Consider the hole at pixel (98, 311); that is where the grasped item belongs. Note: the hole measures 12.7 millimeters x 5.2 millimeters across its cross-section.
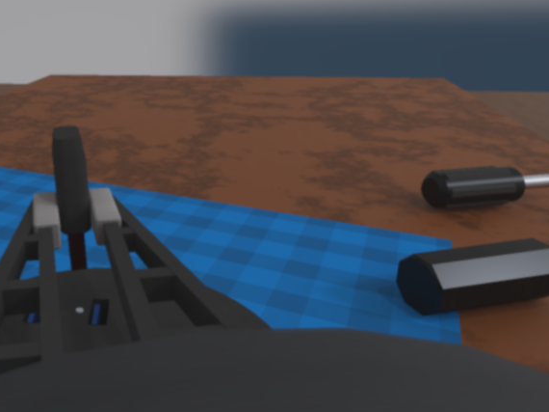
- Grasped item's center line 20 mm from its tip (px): (71, 195)
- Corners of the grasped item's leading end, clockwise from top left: (68, 251), (83, 250), (87, 269), (71, 271)
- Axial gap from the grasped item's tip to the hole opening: 11 mm
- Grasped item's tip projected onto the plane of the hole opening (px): (79, 294)
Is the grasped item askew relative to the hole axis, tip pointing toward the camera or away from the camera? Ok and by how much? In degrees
0°
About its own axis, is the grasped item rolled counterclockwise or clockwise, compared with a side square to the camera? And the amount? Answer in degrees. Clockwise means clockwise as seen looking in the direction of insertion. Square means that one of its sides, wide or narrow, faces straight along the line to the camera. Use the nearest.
2° counterclockwise
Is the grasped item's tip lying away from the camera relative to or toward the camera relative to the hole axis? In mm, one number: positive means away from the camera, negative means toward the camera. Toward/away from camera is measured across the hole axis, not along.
+9
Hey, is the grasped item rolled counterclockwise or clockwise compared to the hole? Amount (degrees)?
12° counterclockwise
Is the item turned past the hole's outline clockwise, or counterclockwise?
counterclockwise
